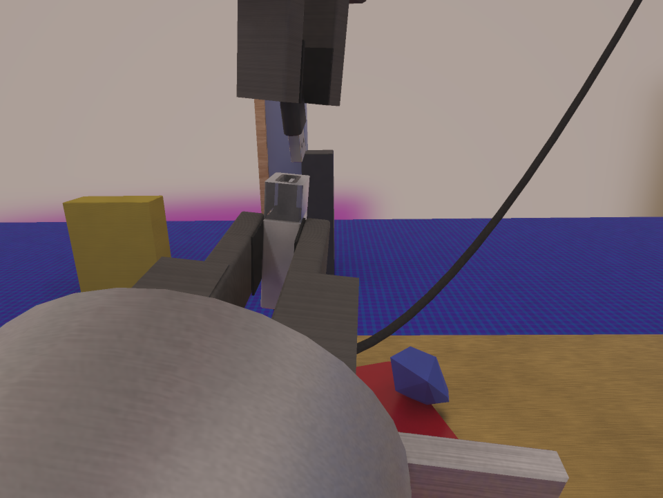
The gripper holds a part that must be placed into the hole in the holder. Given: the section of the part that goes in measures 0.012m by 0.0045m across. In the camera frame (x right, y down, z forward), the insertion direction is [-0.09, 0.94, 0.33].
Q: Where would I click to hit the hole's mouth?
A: (288, 178)
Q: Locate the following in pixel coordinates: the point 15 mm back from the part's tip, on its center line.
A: (294, 120)
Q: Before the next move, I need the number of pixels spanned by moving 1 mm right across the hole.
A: 2.8
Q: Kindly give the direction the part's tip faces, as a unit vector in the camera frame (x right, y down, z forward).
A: [0.06, 0.81, 0.59]
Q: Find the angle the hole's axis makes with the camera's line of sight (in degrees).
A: 80
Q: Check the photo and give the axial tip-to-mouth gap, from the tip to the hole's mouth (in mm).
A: 4.7
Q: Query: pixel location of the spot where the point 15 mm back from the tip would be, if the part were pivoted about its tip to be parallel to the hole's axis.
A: (301, 118)
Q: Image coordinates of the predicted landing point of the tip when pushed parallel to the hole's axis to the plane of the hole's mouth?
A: (298, 167)
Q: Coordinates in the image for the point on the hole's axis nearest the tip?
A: (289, 165)
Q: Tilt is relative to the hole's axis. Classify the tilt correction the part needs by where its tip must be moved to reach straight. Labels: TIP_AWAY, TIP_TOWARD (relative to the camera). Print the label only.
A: TIP_TOWARD
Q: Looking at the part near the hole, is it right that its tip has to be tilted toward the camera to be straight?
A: Yes
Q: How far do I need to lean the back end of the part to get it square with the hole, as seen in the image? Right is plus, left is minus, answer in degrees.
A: 10°
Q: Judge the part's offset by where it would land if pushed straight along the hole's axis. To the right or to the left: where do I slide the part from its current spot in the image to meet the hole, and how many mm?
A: To the left, 3.4 mm
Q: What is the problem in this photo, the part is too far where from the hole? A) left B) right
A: B
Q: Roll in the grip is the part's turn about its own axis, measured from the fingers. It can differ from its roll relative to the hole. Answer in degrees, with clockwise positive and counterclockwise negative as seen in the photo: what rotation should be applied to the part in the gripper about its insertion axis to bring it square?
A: +28°
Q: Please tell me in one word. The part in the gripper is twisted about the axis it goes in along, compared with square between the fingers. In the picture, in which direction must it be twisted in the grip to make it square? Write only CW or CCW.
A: CW
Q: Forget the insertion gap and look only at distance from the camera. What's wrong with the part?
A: Too far from the camera.
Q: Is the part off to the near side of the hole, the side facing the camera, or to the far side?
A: far
